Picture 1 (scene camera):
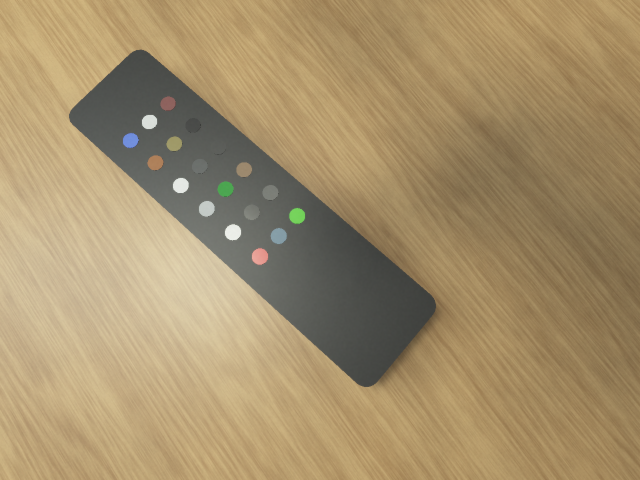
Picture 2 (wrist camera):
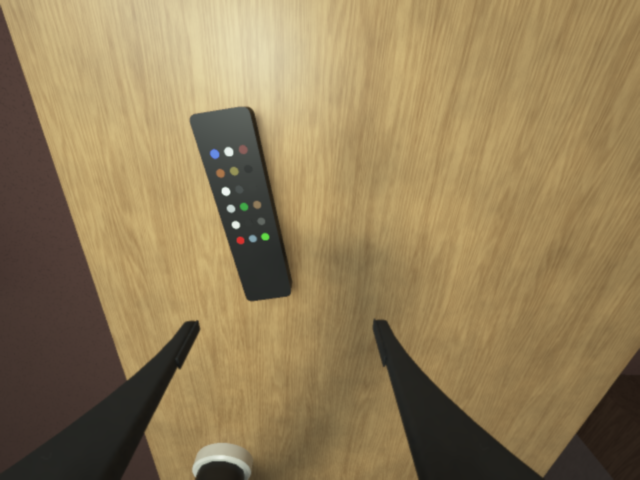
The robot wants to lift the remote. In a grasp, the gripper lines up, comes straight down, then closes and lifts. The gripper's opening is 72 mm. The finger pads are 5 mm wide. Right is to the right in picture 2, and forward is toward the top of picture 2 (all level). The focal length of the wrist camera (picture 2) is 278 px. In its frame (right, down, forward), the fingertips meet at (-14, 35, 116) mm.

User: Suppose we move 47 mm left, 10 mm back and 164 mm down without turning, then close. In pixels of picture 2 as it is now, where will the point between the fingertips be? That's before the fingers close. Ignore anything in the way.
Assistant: (252, 214)

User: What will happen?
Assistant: It's held firmly, and lifts cleanly.

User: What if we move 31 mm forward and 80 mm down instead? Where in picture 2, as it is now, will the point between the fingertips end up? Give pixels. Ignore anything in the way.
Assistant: (294, 196)

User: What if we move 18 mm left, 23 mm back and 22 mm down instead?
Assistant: (259, 328)

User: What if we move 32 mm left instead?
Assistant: (209, 325)

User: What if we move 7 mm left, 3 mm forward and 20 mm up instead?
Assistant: (261, 358)

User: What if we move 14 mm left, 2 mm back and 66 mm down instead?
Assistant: (273, 254)

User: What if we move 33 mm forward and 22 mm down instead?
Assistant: (287, 230)

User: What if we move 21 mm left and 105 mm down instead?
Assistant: (270, 227)

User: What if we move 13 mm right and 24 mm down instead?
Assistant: (318, 289)
